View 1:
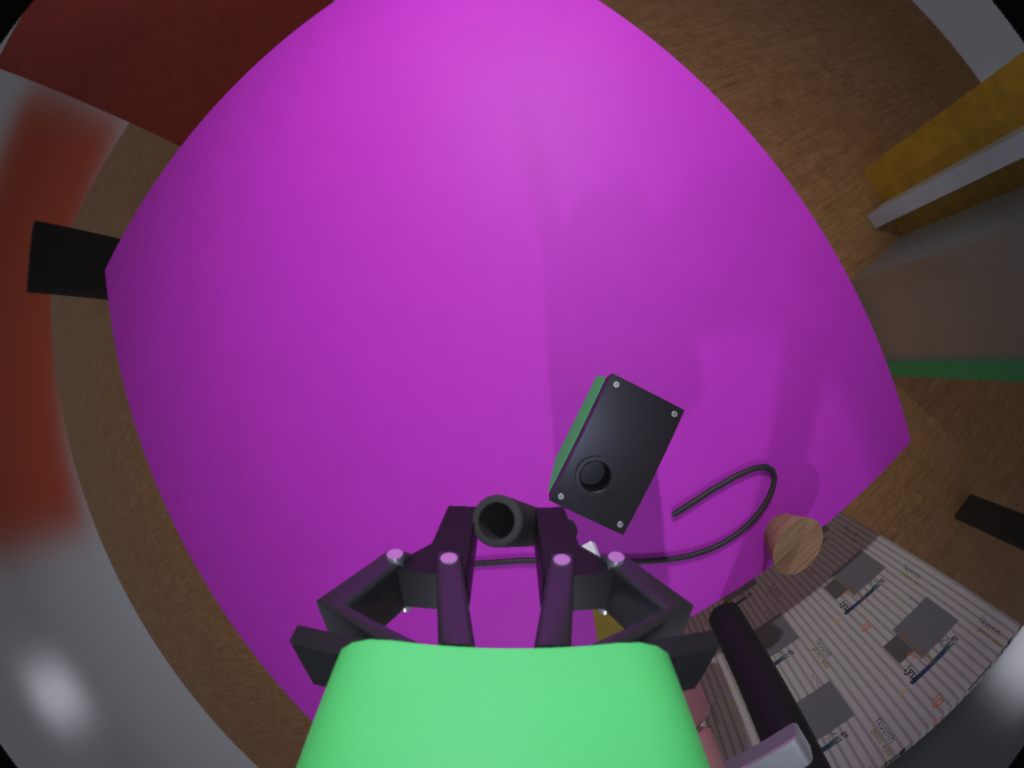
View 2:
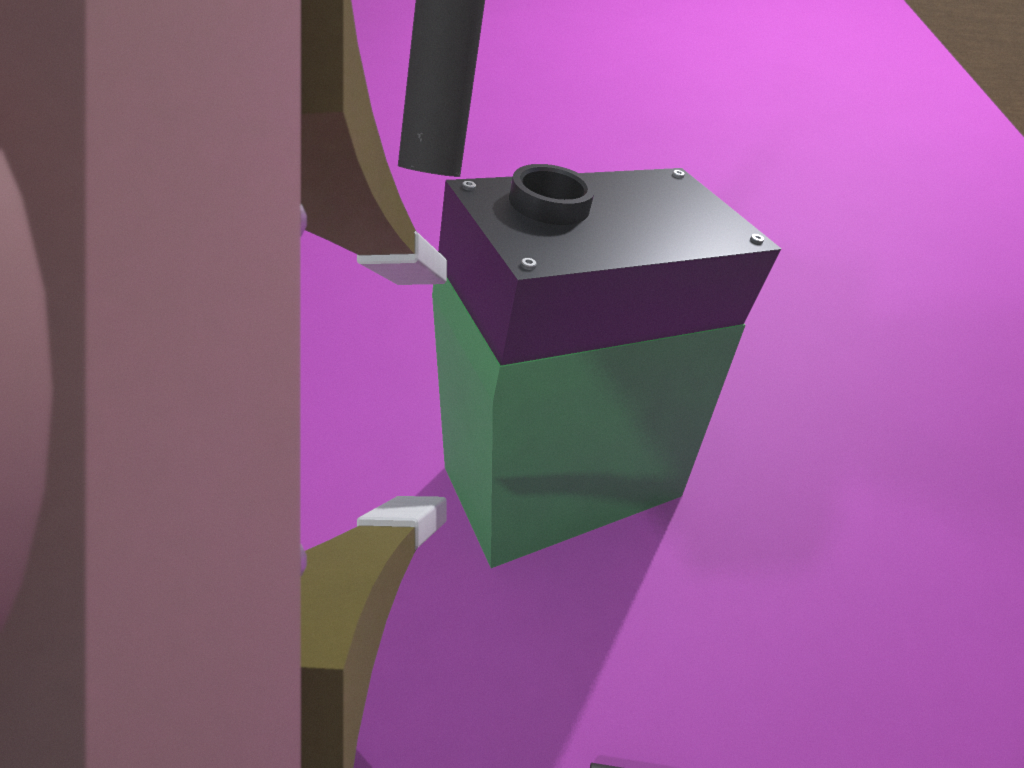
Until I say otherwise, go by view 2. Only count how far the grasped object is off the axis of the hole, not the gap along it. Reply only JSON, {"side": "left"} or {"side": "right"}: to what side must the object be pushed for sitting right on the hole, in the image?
{"side": "right"}
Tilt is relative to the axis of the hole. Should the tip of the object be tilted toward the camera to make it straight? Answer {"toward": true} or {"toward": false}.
{"toward": false}
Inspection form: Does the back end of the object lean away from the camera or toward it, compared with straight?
The back end leans 21° away from the camera.
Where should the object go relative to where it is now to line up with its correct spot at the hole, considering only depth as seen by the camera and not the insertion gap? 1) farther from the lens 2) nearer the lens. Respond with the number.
1
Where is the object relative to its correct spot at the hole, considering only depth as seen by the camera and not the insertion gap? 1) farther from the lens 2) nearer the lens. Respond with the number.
2
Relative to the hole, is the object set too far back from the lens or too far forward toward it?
Too far forward toward the lens, 15.1 mm.
